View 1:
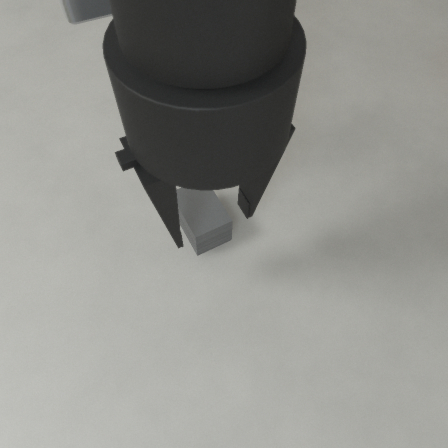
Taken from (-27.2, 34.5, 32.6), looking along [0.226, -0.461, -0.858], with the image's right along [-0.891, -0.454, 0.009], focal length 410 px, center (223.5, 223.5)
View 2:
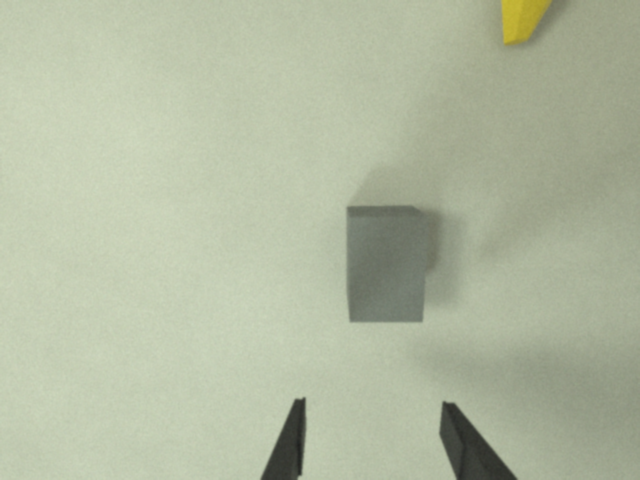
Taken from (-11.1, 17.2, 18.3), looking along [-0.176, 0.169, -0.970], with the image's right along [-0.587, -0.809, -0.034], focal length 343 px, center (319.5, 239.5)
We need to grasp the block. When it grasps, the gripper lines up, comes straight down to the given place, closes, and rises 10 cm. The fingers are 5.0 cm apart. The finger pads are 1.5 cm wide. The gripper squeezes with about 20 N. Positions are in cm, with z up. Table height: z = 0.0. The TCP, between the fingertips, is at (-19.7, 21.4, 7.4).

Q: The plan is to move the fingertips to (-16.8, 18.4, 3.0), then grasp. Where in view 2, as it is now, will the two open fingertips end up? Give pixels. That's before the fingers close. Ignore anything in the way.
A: (326, 269) and (434, 271)

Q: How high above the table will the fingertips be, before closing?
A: 3.0 cm

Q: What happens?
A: It's held firmly, and lifts cleanly.

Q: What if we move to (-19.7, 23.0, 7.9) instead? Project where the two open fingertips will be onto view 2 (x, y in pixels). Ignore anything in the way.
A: (272, 442) and (408, 446)
